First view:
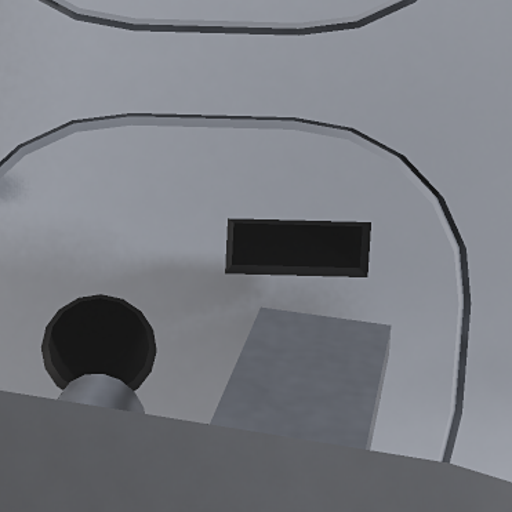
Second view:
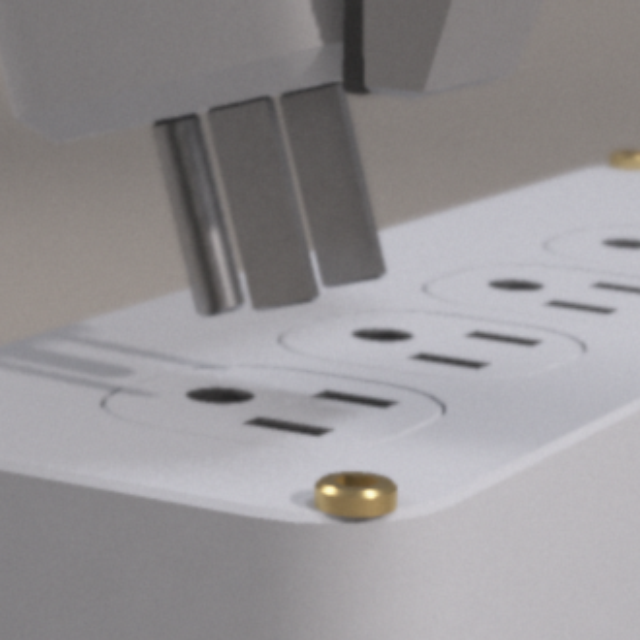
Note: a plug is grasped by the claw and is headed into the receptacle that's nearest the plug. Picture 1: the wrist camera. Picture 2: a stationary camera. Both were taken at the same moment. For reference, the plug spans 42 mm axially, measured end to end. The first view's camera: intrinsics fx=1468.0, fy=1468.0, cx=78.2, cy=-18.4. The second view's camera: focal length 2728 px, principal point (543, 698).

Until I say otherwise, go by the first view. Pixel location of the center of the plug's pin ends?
(215, 431)

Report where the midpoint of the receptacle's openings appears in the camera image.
(202, 351)

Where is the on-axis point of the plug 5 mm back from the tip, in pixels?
(195, 479)

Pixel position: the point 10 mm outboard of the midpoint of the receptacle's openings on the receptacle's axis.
(219, 436)

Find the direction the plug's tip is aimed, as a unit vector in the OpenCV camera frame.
[0.28, -0.16, 0.95]

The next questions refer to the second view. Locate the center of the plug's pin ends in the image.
(275, 303)

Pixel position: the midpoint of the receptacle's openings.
(274, 404)

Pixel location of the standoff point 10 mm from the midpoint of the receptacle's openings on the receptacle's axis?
(276, 298)

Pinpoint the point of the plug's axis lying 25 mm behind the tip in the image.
(210, 30)

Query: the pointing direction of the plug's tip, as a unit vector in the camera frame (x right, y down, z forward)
[0.21, 0.95, 0.22]

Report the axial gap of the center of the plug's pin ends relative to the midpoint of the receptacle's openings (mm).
10 mm

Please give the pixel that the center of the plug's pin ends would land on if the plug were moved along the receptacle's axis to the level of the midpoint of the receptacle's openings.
(273, 404)

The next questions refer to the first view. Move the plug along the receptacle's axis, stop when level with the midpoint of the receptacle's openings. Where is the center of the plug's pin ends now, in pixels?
(200, 351)

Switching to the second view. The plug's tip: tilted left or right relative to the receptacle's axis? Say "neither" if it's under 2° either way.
right

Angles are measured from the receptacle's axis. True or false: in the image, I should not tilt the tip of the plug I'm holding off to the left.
False

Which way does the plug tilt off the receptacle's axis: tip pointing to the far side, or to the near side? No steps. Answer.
near side

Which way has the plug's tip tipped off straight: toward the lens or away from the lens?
Toward the lens, by 8°.

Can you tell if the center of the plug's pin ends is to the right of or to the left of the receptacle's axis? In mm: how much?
0 mm

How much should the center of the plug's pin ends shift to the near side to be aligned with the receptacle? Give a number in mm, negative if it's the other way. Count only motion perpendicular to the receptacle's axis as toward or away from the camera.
0

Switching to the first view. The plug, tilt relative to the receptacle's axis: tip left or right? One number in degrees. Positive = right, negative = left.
16

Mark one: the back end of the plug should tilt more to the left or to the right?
right
